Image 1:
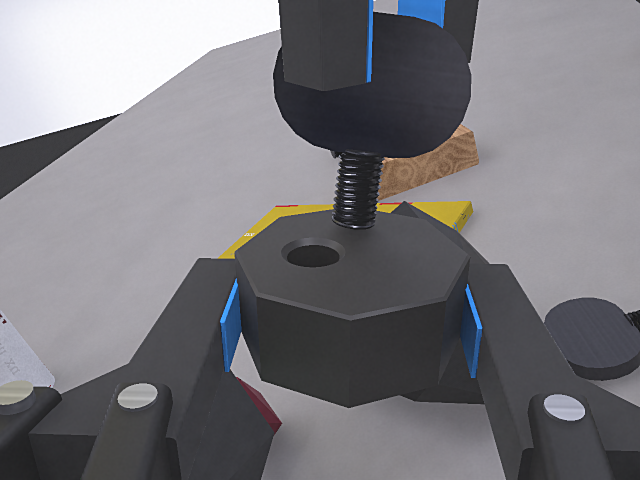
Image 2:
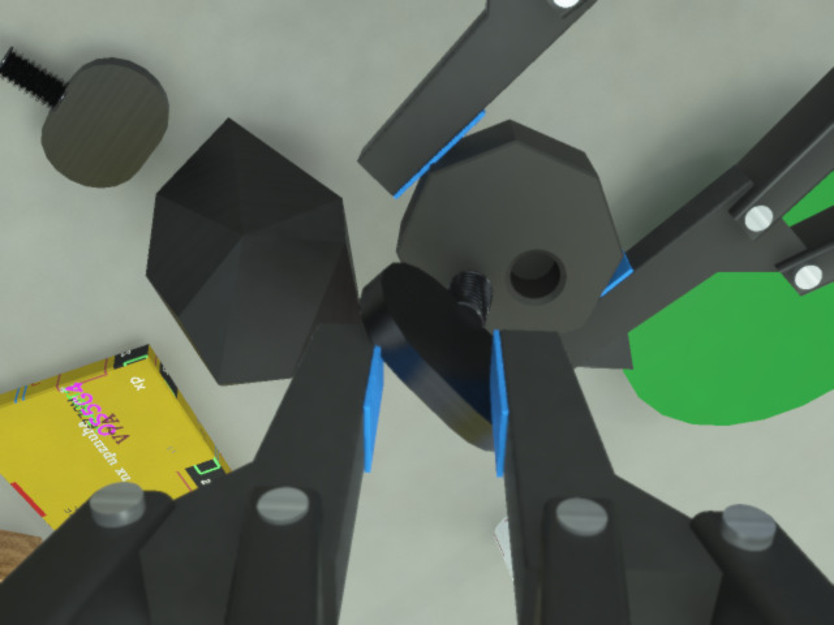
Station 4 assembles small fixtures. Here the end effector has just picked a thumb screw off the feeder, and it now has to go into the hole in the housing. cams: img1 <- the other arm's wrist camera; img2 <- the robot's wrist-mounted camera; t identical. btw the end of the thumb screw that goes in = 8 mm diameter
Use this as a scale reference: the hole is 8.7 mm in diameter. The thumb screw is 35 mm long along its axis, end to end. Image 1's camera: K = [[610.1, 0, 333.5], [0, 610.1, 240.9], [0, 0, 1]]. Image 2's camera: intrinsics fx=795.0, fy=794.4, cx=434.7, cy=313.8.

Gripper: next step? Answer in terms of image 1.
Tilt the thumb screw's rear end 6° to the left and 6° nearer to the camera, pivoting on its tip. Shift the thumb screw 0.68 cm to the left and 0.91 cm nearer to the camera. Then push it straight in.
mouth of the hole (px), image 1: [313, 251]
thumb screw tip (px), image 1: [353, 222]
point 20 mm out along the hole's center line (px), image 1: [311, 133]
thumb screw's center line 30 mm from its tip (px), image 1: [376, 46]
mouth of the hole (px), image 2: [535, 278]
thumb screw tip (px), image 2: [470, 290]
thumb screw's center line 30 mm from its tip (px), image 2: [443, 376]
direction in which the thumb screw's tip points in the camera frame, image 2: [0.17, -0.43, 0.89]
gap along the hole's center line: 0.12 cm
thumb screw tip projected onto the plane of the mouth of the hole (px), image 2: [470, 287]
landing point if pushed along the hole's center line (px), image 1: [352, 228]
